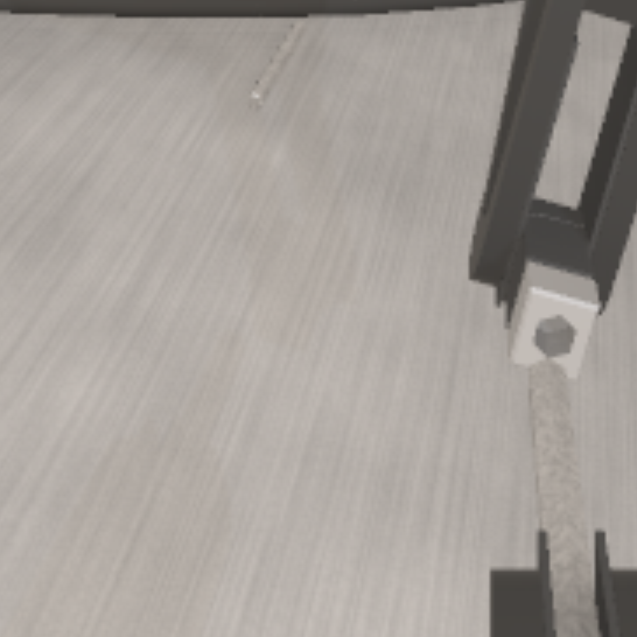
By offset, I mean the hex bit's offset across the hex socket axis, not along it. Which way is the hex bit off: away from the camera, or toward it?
toward
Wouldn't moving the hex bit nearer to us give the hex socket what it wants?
No
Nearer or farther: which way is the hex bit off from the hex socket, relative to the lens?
Nearer
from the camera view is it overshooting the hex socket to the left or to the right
to the left
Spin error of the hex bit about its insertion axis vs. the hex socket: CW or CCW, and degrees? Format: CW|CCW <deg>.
CCW 13
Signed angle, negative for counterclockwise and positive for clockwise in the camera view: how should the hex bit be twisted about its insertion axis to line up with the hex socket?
13°
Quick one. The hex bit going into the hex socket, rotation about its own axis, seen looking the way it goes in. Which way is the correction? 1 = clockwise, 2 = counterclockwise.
1
